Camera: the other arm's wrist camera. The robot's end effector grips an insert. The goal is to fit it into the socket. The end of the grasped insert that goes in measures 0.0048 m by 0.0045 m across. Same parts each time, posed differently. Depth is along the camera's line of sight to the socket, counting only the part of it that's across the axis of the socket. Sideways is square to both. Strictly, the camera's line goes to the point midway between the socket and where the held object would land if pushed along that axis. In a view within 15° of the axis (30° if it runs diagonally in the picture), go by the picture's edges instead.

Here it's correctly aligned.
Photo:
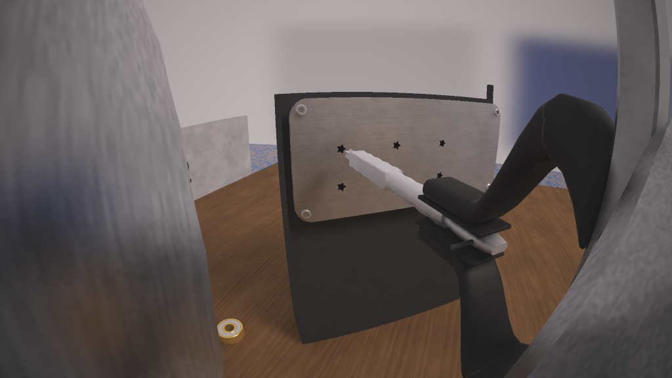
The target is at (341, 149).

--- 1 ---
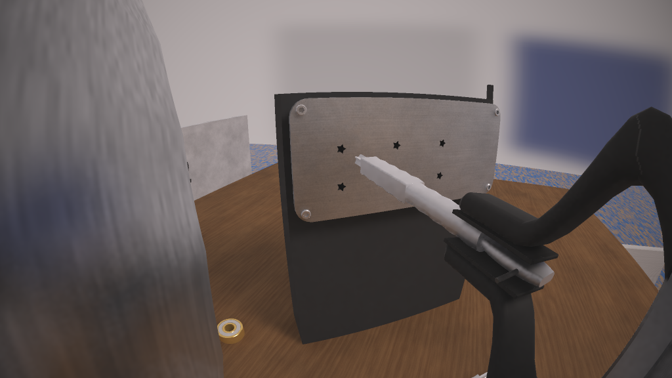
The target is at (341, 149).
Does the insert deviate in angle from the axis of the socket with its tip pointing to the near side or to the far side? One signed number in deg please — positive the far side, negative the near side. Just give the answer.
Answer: 0
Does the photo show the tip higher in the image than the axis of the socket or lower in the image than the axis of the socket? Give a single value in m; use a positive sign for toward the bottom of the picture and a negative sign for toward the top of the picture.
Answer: -0.0001
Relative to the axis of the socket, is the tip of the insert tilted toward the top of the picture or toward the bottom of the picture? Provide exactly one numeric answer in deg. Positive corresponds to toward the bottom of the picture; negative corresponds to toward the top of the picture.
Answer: 0

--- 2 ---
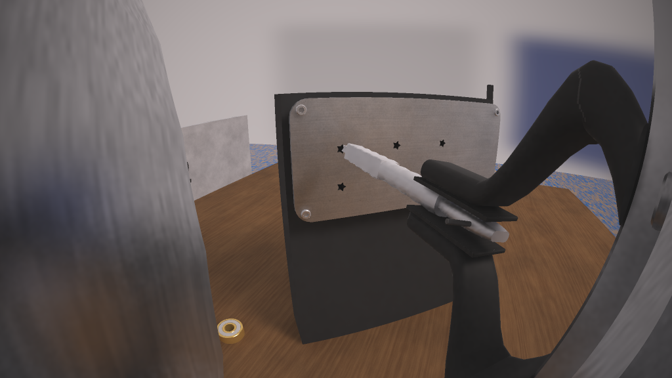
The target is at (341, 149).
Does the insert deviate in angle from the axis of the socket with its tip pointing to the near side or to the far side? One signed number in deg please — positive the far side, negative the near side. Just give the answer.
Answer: +3
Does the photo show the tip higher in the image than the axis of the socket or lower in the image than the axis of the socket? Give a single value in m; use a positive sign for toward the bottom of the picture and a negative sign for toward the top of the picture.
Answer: -0.0014
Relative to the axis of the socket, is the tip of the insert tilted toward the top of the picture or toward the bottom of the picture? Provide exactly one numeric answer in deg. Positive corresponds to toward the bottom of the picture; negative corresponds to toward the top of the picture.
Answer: 0

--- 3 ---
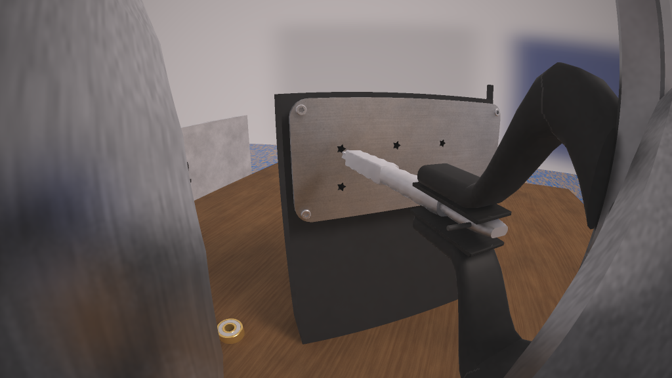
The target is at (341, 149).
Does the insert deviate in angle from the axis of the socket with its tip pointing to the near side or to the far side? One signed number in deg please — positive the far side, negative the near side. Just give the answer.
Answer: +2
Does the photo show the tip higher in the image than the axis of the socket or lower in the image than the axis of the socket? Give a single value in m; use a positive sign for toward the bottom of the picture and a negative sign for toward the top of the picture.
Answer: +0.0011
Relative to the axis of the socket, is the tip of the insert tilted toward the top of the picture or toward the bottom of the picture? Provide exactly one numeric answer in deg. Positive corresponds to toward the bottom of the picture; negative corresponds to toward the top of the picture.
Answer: +2

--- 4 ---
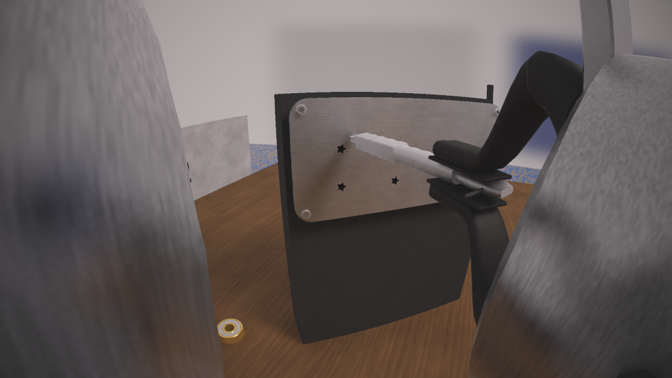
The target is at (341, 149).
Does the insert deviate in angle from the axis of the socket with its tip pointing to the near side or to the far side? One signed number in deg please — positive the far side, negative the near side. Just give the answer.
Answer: -2
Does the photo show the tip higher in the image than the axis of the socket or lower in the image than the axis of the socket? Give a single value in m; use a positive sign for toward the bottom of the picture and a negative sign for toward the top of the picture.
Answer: -0.0079
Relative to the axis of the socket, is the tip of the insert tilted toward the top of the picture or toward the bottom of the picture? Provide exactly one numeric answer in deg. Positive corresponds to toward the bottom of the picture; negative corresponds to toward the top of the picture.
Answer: +3

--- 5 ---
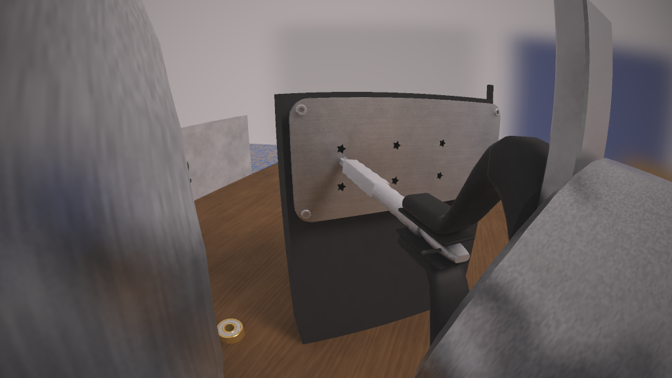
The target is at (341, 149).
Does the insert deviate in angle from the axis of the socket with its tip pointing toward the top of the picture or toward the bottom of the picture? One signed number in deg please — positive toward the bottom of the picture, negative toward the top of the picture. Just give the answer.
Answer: -2
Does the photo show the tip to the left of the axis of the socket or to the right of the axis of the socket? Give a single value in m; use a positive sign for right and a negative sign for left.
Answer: +0.0009
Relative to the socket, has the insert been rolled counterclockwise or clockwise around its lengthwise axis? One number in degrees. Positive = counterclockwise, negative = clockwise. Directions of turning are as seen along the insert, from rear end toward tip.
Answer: -6
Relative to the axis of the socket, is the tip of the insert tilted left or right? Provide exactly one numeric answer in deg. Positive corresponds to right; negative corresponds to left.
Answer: 0

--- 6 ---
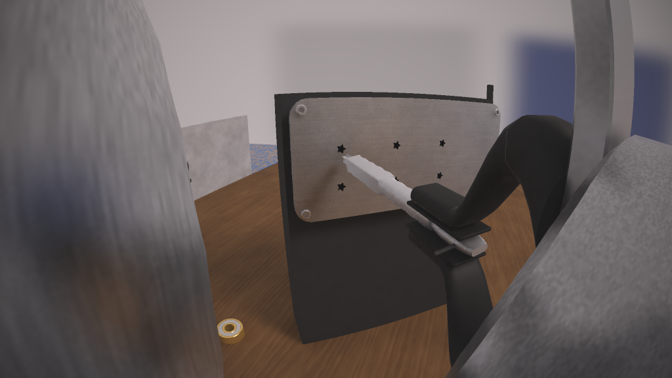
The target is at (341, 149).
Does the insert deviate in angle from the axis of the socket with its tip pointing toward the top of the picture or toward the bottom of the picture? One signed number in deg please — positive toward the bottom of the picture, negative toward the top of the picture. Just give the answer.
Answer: 0
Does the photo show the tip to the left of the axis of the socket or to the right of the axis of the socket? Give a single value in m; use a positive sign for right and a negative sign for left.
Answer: +0.0009
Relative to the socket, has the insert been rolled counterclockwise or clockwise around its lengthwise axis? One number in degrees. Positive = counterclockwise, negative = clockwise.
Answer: +10
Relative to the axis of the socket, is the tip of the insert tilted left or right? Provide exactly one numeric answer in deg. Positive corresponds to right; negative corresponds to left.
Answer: 0
